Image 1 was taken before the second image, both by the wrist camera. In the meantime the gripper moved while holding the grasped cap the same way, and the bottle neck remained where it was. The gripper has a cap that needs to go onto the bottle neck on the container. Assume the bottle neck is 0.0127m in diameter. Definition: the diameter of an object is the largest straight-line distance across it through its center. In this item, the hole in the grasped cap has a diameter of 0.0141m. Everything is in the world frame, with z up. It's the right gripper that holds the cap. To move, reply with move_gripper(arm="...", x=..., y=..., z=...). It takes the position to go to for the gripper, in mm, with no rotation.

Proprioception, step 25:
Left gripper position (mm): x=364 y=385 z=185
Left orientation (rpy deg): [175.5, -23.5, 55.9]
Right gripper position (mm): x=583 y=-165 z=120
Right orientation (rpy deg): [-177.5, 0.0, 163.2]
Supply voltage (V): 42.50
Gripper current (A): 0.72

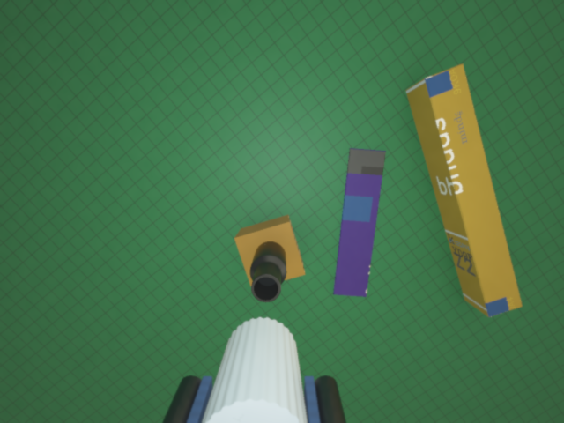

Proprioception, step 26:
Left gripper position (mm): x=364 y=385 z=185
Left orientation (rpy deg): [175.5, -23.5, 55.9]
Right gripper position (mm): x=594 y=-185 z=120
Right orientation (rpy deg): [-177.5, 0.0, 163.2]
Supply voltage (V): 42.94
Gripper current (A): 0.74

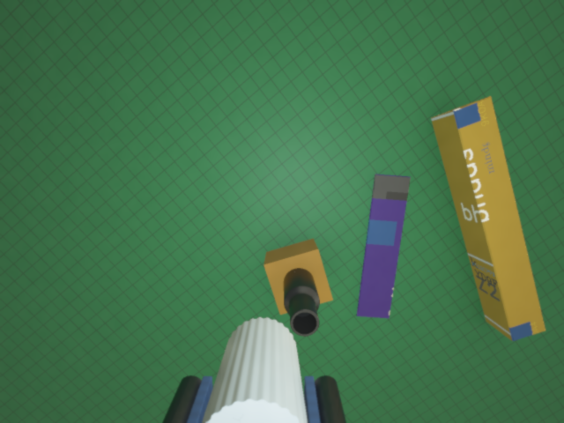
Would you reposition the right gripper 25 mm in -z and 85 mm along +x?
move_gripper(arm="right", x=679, y=-185, z=95)
